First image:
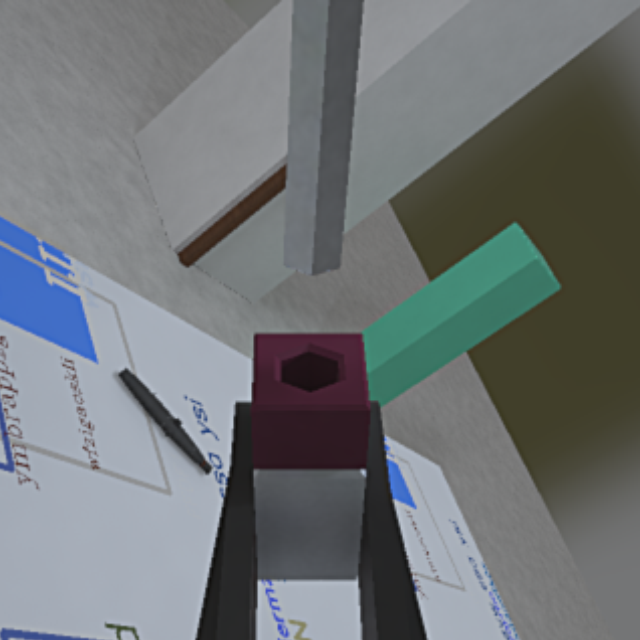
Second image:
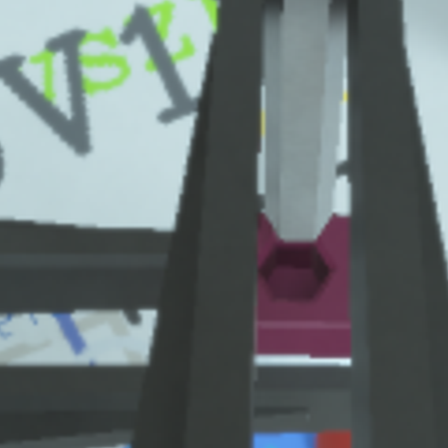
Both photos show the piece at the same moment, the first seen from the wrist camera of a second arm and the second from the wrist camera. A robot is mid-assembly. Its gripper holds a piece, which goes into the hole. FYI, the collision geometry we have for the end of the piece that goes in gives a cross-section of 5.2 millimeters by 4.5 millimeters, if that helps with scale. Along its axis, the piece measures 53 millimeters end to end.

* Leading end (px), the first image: (311, 260)
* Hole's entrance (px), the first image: (309, 366)
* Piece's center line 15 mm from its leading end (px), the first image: (323, 68)
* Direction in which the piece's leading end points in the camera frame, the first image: [-0.05, 0.70, 0.71]
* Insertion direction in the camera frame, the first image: [-0.01, 0.71, 0.70]
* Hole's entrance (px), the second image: (294, 267)
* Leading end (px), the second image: (298, 214)
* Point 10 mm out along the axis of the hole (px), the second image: (297, 216)
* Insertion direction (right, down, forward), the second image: [-0.04, 0.49, 0.87]
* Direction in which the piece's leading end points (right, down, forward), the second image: [-0.03, 0.46, 0.89]
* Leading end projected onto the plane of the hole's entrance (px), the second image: (295, 267)
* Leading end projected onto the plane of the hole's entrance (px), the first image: (309, 366)
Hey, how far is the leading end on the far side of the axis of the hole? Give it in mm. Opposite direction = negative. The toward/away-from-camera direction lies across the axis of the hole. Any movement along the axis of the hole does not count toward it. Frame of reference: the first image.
0.1
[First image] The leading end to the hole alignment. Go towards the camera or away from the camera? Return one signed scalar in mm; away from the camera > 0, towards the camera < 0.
-0.1
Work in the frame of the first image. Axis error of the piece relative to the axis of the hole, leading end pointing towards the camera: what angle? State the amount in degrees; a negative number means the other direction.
0
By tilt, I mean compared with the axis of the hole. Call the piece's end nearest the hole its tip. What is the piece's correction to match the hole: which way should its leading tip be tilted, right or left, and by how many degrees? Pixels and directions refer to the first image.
Right, 2 degrees
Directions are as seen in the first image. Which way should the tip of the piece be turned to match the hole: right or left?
Right
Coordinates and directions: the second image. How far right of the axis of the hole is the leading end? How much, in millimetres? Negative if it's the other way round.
0.1
